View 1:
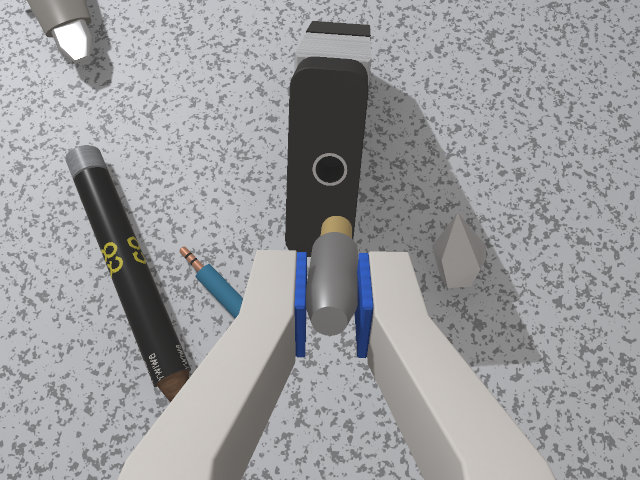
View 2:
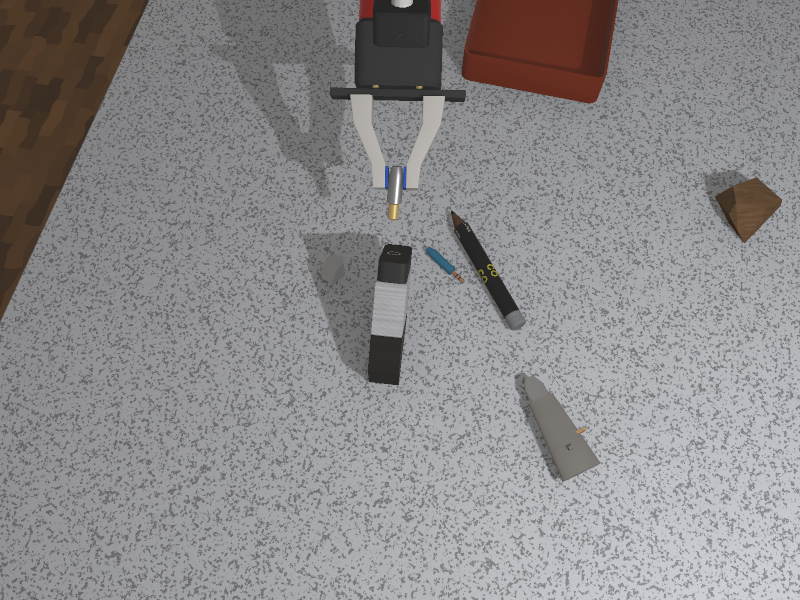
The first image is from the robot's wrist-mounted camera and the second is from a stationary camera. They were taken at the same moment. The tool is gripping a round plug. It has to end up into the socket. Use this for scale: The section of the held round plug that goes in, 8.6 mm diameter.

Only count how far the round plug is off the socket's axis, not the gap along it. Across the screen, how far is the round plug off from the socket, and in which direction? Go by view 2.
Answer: 3 mm to the left
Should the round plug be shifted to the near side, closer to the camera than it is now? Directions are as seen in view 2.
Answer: Yes
